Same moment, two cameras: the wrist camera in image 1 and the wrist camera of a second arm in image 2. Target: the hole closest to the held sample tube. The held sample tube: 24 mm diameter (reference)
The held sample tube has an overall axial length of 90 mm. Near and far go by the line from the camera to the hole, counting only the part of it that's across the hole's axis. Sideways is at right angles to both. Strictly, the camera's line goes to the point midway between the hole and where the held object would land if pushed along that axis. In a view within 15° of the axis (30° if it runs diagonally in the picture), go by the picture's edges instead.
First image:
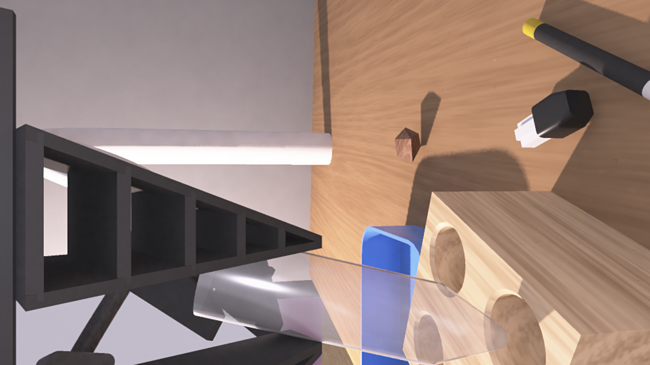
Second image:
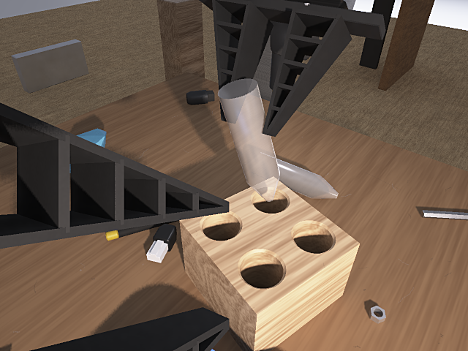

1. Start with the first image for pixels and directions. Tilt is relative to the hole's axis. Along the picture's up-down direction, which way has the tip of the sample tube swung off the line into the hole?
Downward
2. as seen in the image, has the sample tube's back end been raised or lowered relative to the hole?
it's been raised.
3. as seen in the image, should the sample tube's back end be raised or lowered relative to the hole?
it should be lowered.
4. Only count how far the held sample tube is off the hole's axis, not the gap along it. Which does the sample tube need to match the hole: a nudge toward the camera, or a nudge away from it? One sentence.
It needs a nudge toward the camera.
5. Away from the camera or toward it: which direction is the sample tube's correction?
Toward the camera.
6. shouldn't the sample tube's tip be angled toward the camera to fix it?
no
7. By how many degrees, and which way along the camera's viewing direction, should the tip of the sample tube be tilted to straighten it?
3° away from the camera
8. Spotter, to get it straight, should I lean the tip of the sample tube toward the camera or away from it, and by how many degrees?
Away from the camera, 3°
